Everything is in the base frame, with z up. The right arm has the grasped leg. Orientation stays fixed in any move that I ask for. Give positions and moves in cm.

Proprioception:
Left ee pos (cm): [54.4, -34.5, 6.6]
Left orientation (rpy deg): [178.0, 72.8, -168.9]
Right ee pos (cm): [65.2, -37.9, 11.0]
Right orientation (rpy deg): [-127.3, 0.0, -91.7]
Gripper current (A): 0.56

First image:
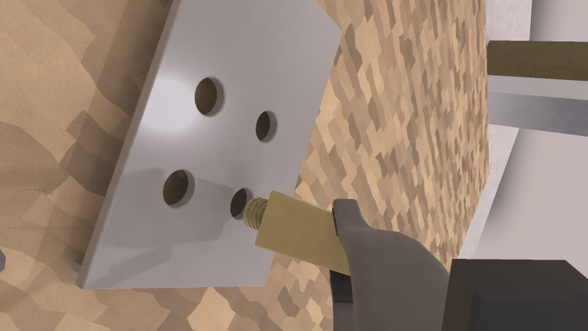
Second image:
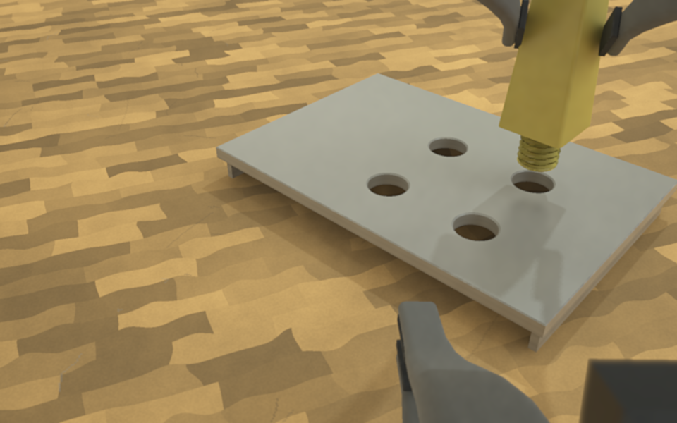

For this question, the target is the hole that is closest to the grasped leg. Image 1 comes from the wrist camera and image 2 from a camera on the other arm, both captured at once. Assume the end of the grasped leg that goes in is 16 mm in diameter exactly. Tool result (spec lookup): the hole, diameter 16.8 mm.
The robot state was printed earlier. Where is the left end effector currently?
[54.4, -34.5, 6.6]

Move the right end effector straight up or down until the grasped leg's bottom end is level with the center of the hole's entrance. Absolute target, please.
[65.2, -37.9, 9.9]

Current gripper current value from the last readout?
0.56 A
